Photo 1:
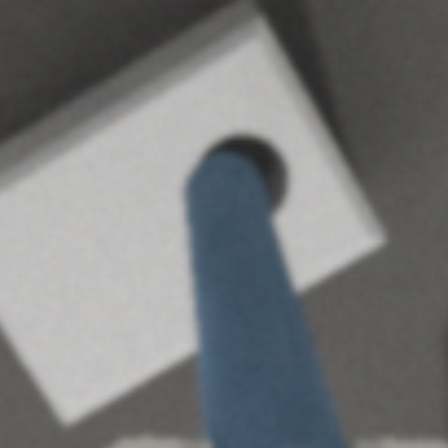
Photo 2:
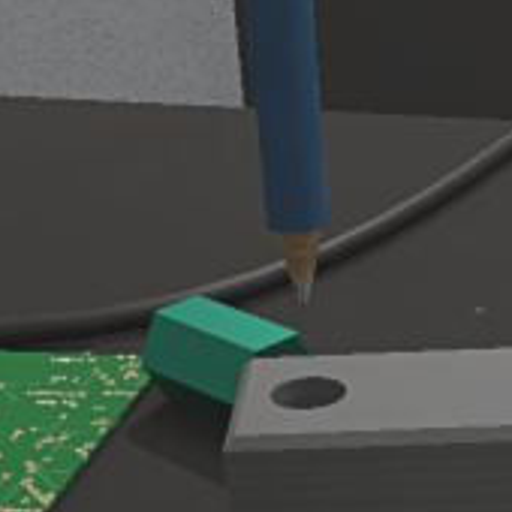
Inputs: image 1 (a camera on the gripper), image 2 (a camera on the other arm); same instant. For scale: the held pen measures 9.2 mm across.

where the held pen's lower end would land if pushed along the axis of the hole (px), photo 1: (214, 152)
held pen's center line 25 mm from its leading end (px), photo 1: (227, 215)
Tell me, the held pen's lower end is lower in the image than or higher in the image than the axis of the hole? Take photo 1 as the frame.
higher
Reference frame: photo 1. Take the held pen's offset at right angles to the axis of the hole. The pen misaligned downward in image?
No
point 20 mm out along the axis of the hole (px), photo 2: (298, 272)
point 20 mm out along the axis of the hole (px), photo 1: (249, 211)
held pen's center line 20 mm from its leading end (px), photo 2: (293, 168)
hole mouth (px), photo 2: (308, 392)
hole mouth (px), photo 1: (241, 181)
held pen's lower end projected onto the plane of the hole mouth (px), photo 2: (312, 405)
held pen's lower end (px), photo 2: (304, 300)
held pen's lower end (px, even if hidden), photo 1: (219, 176)
